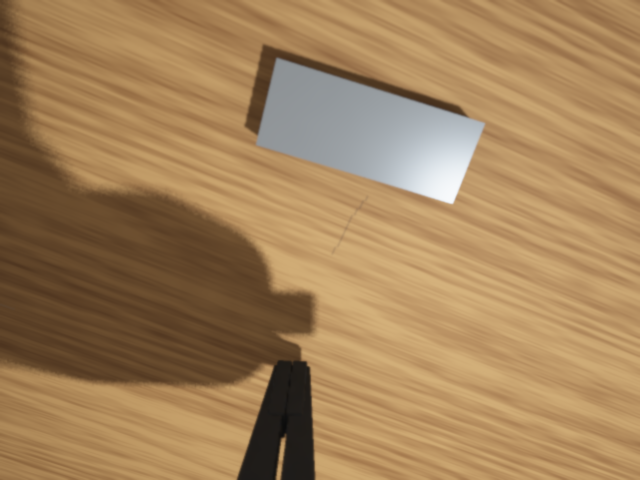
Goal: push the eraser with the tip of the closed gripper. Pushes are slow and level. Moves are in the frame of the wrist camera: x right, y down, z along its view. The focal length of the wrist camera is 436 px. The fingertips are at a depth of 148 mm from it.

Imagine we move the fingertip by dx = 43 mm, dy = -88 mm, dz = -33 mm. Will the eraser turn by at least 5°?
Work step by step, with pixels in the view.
The push goes from [292, 371] to [446, 76].
In the view, it goes mostly up.
The center of mass is at [367, 131].
The push's line passes right of the center of mass.
Pushing up, right of the center of mass, turns it counterclockwise.
Answer: Yes
